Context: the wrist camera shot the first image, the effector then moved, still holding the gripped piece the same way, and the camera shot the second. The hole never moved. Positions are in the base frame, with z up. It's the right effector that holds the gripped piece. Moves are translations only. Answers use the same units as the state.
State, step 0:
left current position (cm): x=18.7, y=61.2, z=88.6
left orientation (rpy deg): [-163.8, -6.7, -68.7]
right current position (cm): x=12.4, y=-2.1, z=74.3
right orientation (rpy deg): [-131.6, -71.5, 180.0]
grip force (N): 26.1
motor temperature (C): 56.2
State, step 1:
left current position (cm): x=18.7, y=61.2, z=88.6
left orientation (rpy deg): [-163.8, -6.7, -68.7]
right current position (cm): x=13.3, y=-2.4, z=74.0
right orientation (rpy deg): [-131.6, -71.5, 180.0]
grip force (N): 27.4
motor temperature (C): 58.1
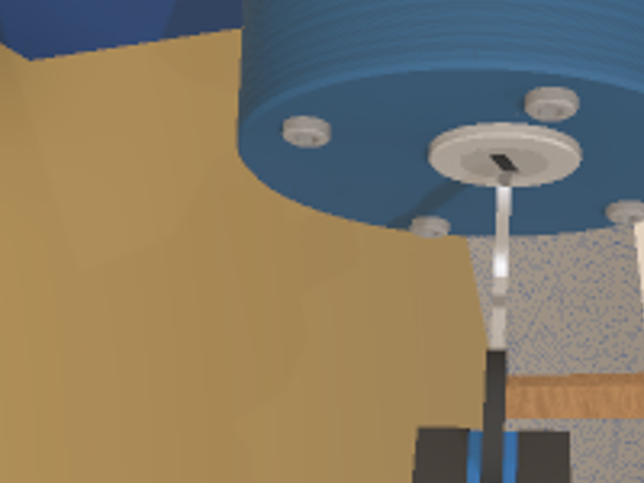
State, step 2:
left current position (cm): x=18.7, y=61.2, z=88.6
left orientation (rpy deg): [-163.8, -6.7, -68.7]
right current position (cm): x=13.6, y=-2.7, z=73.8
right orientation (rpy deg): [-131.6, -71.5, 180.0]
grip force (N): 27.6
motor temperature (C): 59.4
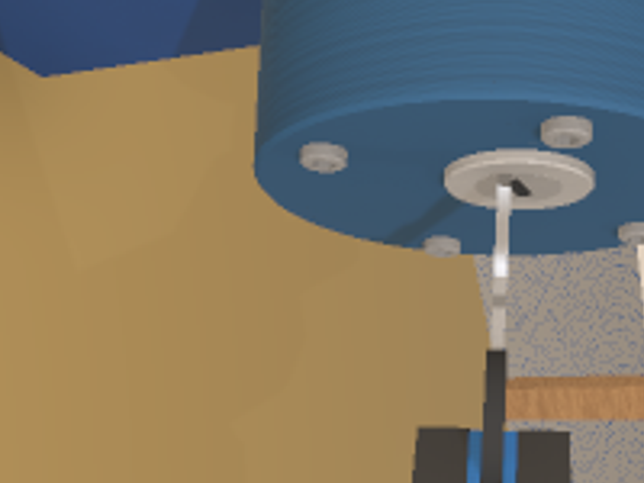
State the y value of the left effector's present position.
61.2
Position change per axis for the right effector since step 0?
x=1.2, y=-0.6, z=-0.5
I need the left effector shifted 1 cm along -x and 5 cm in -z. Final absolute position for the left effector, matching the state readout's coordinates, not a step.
x=17.7, y=61.2, z=83.6
